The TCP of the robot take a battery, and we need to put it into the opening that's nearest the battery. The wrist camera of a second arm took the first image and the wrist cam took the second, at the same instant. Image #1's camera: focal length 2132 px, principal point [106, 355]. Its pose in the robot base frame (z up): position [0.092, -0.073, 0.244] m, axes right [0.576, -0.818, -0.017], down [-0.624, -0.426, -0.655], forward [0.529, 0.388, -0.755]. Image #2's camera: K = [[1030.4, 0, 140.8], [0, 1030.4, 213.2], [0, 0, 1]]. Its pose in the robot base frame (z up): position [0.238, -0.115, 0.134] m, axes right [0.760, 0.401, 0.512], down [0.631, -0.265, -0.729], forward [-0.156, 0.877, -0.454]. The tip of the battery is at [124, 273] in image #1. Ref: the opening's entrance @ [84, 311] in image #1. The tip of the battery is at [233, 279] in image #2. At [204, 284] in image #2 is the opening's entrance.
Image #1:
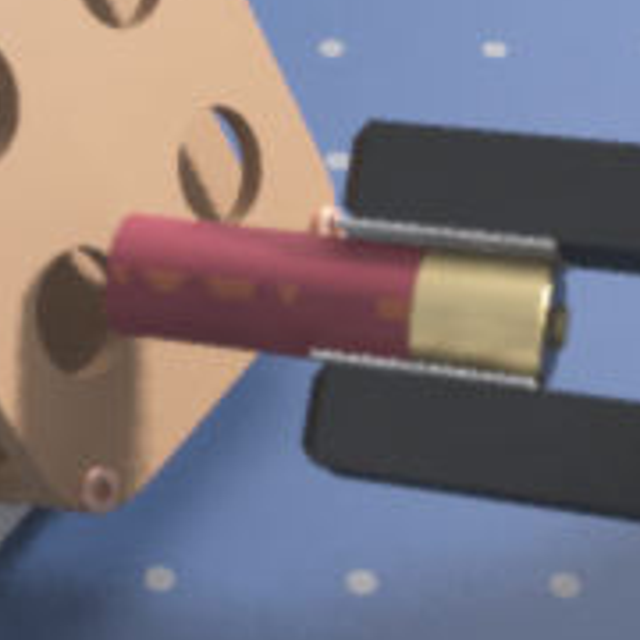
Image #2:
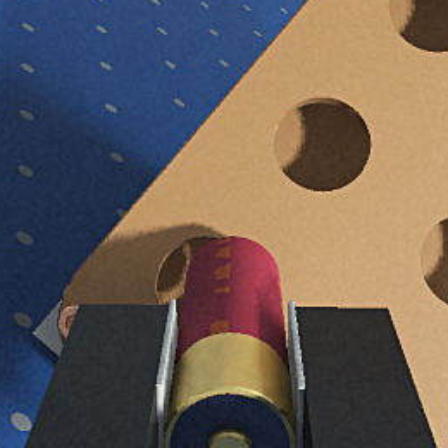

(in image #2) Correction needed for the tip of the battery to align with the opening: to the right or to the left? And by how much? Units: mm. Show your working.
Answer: Leading end at [233, 279], opening at [204, 284]
Gap along the axis ≈ 6.1 mm
Pushed straight in, it lands at [232, 282]
Its miss has a component of 28.6 px to the right
Scale that way ≈ 6.31 px/mm
Offset = 28.6 / 6.31 = 4.5 mm
Final answer: left, 4.5 mm

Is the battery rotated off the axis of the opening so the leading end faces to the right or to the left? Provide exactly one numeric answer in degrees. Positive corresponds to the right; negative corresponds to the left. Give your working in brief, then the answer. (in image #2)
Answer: Leading end at [233, 279]
30 mm back along its center line: [231, 365]
If it were straight, that would be at [234, 259]
The difference has a component of 4.6 px to the left
At about 8.05 px/mm, that's 4.6 / 8.05 = 0.6 mm
Its rear end leans asin(0.6 / 30) = 1° that way, so its leading end points to the right
Final answer: 1

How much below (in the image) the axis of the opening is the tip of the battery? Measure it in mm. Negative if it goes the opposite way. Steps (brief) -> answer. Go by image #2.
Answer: Leading end at [233, 279], opening at [204, 284]
Gap along the axis ≈ 6.1 mm
Pushed straight in, it lands at [232, 282]
Its miss has a component of 1.8 px toward the top of the picture
Scale that way ≈ 6.29 px/mm
Offset = 1.8 / 6.29 = 0.3 mm
Final answer: -0.3

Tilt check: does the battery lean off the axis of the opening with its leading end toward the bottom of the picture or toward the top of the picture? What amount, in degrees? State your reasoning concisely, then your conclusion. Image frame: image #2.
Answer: Leading end at [233, 279]
30 mm back along its center line: [231, 365]
If it were straight, that would be at [234, 259]
The difference has a component of 105.3 px toward the bottom of the picture
At about 8.05 px/mm, that's 105.3 / 8.05 = 13.1 mm
Its rear end leans asin(13.1 / 30) = 26° that way, so its leading end points toward the top of the picture
Final answer: up, 26°
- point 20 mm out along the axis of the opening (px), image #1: [206, 313]
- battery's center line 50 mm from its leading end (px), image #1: [554, 326]
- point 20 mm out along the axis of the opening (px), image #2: [201, 273]
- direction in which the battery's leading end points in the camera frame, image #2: [0.09, -0.30, 0.95]
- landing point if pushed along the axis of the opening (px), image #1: [88, 273]
